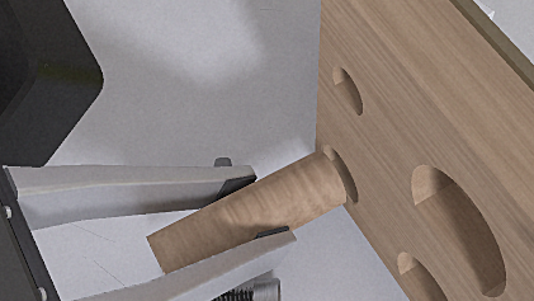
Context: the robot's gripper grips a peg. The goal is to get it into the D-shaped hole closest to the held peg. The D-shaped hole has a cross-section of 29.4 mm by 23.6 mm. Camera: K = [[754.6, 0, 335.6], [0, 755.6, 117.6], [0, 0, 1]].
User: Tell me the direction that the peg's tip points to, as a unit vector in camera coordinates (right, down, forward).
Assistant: [0.85, -0.42, 0.31]
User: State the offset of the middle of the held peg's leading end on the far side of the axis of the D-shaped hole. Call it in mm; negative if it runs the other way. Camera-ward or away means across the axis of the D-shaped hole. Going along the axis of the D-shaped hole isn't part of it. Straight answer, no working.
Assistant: 5.8
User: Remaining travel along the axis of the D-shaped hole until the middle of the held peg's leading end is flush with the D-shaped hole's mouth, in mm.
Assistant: 2.2 mm
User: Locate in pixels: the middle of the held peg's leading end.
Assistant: [330, 176]
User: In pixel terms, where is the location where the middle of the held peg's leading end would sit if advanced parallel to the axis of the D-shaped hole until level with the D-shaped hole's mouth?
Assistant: [335, 174]
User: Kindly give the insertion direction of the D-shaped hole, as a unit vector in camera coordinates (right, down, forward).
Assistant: [0.84, -0.44, 0.32]
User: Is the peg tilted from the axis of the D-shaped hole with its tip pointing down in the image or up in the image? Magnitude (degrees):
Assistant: down, 1°
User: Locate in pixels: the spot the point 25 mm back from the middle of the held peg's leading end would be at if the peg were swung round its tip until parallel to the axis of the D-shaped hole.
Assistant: [283, 202]
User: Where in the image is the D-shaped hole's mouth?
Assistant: [339, 174]
